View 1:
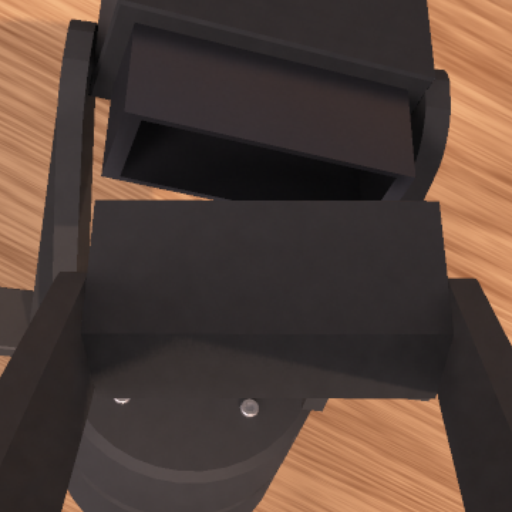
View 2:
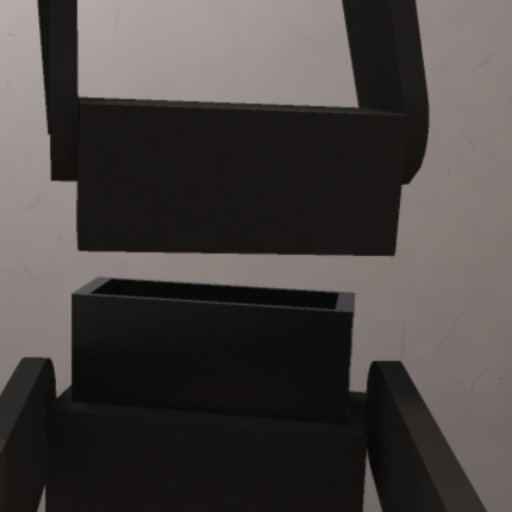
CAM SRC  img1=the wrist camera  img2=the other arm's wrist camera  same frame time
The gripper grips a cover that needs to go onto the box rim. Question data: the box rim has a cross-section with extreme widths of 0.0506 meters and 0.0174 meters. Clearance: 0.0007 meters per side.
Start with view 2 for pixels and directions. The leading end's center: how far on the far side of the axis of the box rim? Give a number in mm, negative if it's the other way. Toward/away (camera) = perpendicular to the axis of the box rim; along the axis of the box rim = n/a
-3
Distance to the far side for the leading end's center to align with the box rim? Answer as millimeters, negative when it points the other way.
3
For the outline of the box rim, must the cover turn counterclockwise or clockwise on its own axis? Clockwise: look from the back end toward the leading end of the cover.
clockwise
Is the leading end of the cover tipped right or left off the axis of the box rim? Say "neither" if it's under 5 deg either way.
neither
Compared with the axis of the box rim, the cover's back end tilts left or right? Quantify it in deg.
right, 1 deg
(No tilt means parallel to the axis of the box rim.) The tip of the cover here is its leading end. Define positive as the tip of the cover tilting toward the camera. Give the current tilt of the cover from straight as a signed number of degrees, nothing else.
-2
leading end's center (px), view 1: (266, 236)
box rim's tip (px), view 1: (258, 177)
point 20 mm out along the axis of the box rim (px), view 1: (256, 274)
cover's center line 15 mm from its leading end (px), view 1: (266, 315)
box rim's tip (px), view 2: (216, 293)
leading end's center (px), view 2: (229, 241)
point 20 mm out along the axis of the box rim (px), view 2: (219, 185)
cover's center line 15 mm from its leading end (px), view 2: (233, 158)
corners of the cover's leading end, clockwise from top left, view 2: (76, 228), (358, 233), (395, 256), (77, 251)
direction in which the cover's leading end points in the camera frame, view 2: [-0.04, 0.97, 0.23]
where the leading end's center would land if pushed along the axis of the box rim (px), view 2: (227, 296)
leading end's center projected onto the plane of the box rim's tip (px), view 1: (267, 188)
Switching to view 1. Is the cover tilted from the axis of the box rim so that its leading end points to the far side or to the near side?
near side
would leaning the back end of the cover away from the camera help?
no
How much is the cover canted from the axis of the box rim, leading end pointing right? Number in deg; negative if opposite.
-1
